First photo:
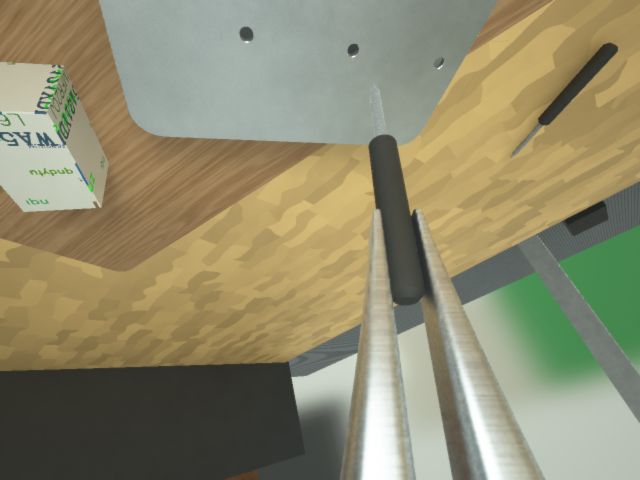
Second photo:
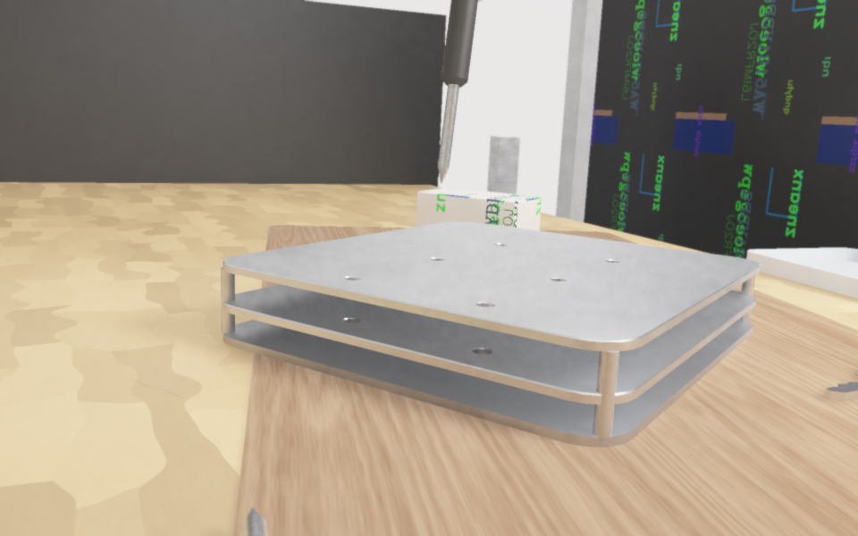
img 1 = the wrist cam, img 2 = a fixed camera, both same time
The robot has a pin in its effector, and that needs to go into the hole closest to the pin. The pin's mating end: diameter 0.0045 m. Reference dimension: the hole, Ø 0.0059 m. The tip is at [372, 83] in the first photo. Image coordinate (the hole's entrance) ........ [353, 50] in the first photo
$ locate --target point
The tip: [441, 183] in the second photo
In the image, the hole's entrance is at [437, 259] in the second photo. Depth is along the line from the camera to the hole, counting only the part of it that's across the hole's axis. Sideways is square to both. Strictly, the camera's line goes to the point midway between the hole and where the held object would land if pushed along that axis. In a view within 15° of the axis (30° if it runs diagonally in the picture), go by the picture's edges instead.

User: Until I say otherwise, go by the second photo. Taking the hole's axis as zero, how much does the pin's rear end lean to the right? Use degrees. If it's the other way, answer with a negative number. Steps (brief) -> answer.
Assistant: Tip at [441, 183]
50 mm back along its center line: [457, 53]
If it were straight, that would be at [448, 47]
The difference has a component of 10.2 px to the right
At about 2.68 px/mm, that's 10.2 / 2.68 = 3.8 mm
Its rear end leans asin(3.8 / 50) = 4° that way, so its tip points to the left
Answer: +4

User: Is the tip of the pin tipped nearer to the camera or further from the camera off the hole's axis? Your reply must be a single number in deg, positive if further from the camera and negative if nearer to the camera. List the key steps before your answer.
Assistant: If it were straight, the pin would be seen about 85° from end-on
It's seen about 98° from end-on
Its rear end leans 98 - 85 = 13° further from the camera, so its tip points nearer to the camera
Answer: -13
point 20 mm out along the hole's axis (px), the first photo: [366, 72]
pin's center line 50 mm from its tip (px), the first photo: [385, 165]
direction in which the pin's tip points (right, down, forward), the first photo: [0.00, -0.84, 0.54]
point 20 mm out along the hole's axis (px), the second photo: [439, 207]
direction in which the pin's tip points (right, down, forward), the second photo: [-0.13, 0.99, -0.03]
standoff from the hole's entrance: 29.3 mm
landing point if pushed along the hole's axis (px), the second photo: [437, 259]
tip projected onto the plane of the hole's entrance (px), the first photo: [353, 50]
